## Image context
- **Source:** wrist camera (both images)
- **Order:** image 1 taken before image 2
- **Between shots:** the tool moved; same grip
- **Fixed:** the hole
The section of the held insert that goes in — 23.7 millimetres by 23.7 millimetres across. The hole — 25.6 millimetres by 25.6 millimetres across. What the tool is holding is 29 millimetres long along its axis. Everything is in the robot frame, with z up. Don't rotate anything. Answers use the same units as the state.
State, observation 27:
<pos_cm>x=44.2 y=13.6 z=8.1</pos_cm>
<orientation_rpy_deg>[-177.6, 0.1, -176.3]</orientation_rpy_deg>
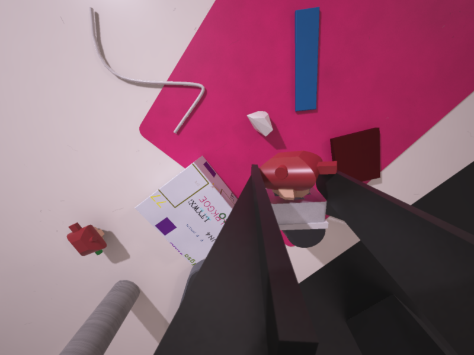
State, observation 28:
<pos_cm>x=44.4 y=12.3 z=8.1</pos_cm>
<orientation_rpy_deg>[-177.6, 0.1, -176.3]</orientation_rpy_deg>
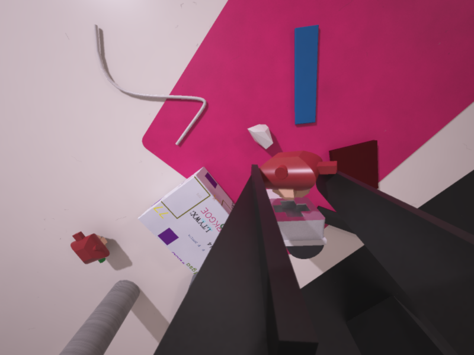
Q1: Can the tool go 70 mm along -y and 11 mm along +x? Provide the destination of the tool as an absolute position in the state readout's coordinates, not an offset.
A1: x=45.5 y=5.3 z=8.1
